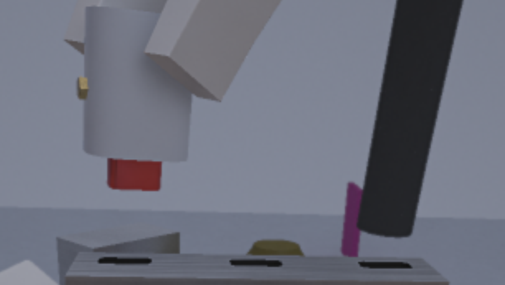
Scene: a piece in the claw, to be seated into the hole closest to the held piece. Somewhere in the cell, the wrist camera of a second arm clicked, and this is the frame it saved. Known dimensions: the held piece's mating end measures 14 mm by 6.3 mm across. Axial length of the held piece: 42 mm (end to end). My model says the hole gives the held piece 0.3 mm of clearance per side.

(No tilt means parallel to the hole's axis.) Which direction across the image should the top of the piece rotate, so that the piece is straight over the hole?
Left

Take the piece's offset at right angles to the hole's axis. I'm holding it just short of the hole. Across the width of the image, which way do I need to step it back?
To the left.

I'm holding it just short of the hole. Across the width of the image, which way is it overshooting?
To the right.

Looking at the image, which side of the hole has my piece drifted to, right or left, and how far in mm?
Right, 3 mm

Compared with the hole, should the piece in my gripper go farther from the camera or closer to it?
It should go closer to the camera.

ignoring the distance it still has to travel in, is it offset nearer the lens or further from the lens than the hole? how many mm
further from the lens, 4 mm

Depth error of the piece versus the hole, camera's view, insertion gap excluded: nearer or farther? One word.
farther
